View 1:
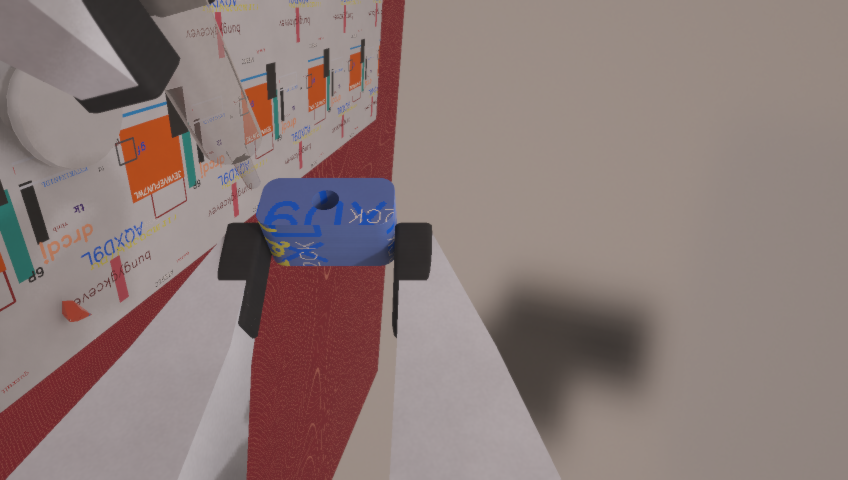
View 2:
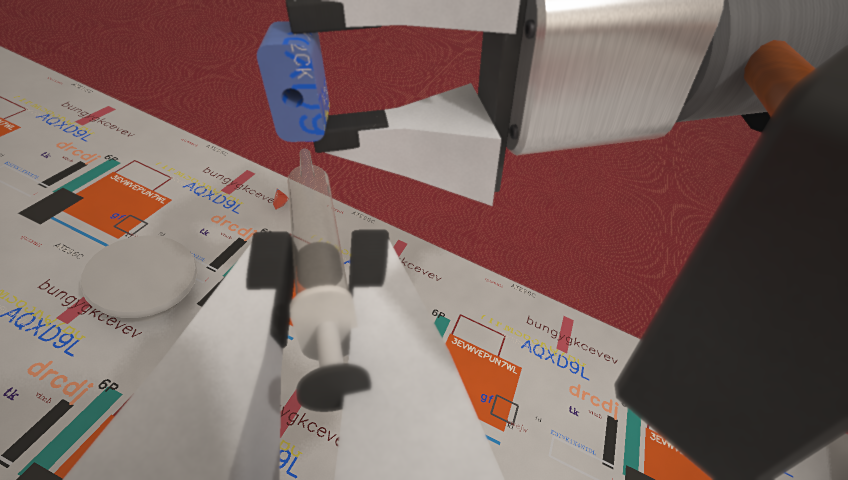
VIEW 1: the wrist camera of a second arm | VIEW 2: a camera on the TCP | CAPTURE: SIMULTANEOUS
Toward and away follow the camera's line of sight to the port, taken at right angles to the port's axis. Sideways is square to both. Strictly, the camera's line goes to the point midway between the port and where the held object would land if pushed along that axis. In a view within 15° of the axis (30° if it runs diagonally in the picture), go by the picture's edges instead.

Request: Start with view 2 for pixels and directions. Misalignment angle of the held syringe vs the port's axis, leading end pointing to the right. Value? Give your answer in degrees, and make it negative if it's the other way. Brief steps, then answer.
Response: Leading end at (304, 153)
50 mm back along its center line: (319, 266)
If it were straight, that would be at (274, 277)
The difference has a component of 39.2 px to the right
At about 4.33 px/mm, that's 39.2 / 4.33 = 9.1 mm
Its tail end leans asin(9.1 / 50) = 10° that way, so its leading end points to the left
Final answer: -10

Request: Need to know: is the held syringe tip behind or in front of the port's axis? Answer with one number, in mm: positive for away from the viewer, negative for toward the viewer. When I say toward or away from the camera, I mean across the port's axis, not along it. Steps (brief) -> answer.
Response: View 2: leading end at (304, 153), port at (292, 98)
View 1: leading end at (253, 182), port at (325, 199)
Let g be the gap along the axis, d the offset away from view 2's camera, and s the offset to the right in view 2
s ≈ 7.8 mm
In view 2 it looks 14.3 mm out along the axis: 0.53 g + 0.85 d - 0.04 s = 14.3
In view 1 it looks -14.4 mm across the axis (right is positive): -0.76 d - 0.64 s = -14.4
Solving: g = 7.7 mm, d = 12.4 mm
Final answer: 12.4

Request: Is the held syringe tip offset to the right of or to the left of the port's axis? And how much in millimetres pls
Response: right, 7.8 mm

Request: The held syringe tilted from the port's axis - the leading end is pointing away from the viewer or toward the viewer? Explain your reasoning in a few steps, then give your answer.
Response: Leading end at (304, 153)
50 mm back along its center line: (319, 266)
If it were straight, that would be at (274, 277)
The difference has a component of 17.3 px toward the viewer
At about 2.72 px/mm, that's 17.3 / 2.72 = 6.4 mm
Its tail end leans asin(6.4 / 50) = 7° that way, so its leading end points away from the viewer
Final answer: away
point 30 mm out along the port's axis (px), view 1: (299, 89)
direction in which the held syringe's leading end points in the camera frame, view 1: [-0.05, 0.44, 0.90]
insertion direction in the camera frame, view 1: [0.00, 0.62, 0.78]
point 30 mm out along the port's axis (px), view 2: (273, 157)
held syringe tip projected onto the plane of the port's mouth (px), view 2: (308, 138)
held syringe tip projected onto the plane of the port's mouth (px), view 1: (262, 206)
